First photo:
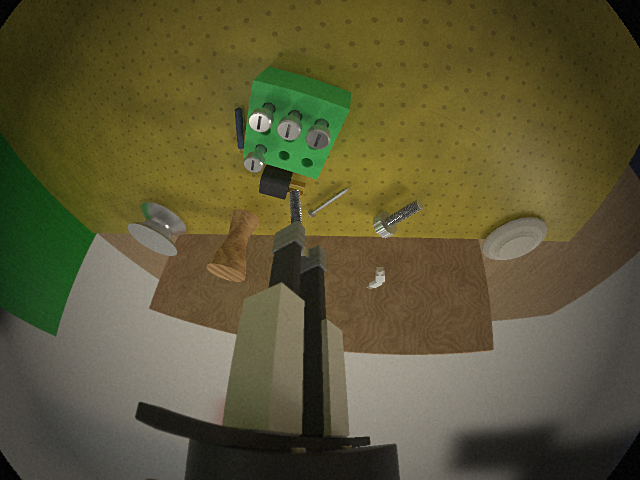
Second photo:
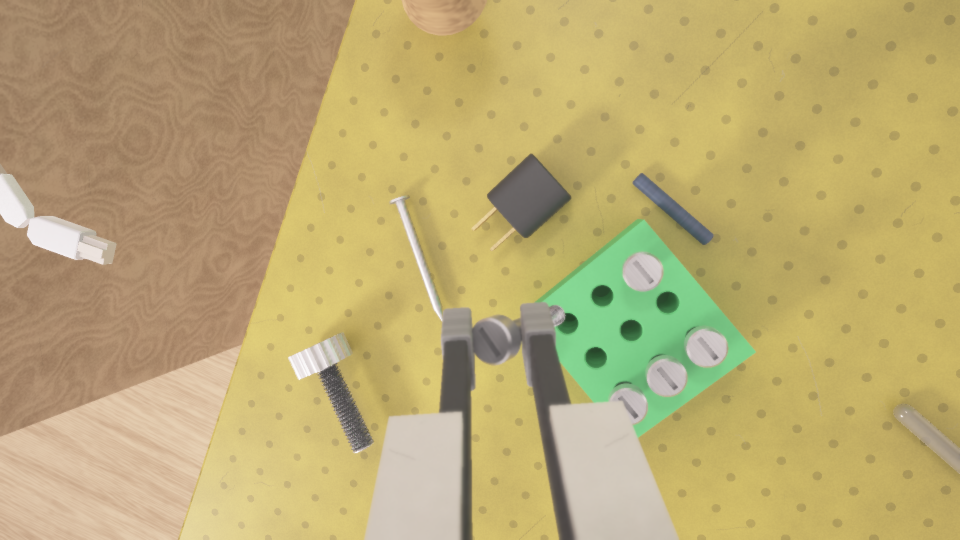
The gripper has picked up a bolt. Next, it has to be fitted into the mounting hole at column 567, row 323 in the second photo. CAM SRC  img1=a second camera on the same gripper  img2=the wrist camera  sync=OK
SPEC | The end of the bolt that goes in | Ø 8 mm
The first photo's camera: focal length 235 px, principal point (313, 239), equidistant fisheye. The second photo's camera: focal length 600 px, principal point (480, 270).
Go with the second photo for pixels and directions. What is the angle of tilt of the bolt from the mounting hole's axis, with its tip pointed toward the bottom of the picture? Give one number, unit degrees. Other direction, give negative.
-2

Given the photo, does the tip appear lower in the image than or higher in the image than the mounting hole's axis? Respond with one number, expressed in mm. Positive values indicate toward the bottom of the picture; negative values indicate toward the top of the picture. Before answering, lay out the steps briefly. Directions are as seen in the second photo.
Tip at (556, 314), mounting hole at (567, 323)
Gap along the axis ≈ 25.8 mm
Pushed straight in, it lands at (558, 304)
Its miss has a component of 18.6 px toward the top of the picture
Scale that way ≈ 2.31 px/mm
Offset = 18.6 / 2.31 = 8.1 mm
Final answer: -8.1

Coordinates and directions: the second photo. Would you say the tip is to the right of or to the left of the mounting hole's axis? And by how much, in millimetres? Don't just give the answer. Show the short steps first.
Tip at (556, 314), mounting hole at (567, 323)
Gap along the axis ≈ 25.8 mm
Pushed straight in, it lands at (558, 304)
Its miss has a component of 8.9 px to the left
Scale that way ≈ 2.36 px/mm
Offset = 8.9 / 2.36 = 3.8 mm
Final answer: 3.8 mm left
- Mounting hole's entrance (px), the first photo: (306, 162)
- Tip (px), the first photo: (294, 192)
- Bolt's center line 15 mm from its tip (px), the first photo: (295, 210)
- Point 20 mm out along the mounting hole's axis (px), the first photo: (301, 180)
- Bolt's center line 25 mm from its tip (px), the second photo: (526, 326)
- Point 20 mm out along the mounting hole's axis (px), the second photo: (566, 332)
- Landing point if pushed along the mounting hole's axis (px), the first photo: (301, 169)
